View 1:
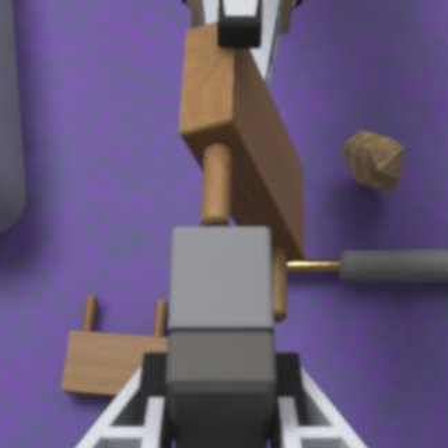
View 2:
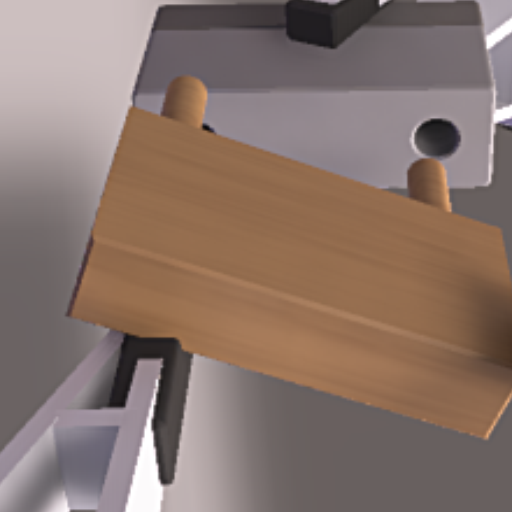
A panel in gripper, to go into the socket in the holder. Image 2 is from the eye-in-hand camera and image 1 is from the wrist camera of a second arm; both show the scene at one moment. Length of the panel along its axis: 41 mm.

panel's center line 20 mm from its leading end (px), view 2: (305, 223)
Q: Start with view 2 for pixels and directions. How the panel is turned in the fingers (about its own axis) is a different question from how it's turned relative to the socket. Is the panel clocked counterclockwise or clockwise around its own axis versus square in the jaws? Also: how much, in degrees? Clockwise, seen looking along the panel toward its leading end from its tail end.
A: clockwise, 22 deg
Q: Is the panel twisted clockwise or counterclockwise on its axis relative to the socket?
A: clockwise
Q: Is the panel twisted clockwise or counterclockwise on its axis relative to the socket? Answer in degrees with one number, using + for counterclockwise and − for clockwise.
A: -22
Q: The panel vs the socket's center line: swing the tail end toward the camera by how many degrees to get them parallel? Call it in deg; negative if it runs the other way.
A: -2
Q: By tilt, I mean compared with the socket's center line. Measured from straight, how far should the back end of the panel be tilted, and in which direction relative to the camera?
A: 2°, away from the camera
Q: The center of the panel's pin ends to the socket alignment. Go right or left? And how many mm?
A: right, 0.8 mm
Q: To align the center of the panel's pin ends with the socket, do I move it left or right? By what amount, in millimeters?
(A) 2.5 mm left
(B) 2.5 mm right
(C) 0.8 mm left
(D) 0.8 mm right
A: D
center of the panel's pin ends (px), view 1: (247, 277)
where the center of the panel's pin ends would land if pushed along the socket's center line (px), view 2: (310, 107)
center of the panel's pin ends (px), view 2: (309, 133)
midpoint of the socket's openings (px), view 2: (315, 141)
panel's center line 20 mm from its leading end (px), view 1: (249, 187)
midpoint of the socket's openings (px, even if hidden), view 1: (221, 306)
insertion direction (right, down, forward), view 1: [0.00, 0.88, -0.48]
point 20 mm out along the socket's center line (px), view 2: (310, 232)
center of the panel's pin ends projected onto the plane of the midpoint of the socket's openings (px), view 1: (248, 307)
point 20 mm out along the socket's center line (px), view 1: (221, 212)
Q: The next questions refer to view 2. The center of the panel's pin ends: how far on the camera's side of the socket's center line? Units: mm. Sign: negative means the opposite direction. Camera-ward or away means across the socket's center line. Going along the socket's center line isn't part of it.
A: 4.5
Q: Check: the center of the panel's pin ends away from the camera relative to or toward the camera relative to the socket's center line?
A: toward
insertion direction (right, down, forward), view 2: [0.01, -0.61, 0.80]
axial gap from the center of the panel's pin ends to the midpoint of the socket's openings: 6.1 mm
